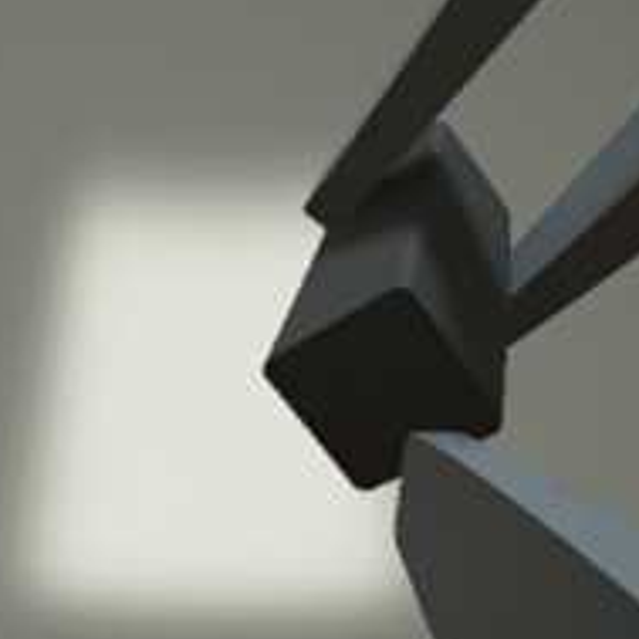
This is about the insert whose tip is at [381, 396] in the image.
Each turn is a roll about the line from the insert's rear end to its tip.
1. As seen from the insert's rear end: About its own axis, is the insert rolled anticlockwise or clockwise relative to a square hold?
Anticlockwise
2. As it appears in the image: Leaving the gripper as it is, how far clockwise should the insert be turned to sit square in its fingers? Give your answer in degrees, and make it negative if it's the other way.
-16
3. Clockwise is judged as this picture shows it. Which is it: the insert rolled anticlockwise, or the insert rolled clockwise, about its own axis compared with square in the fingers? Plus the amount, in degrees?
16° clockwise
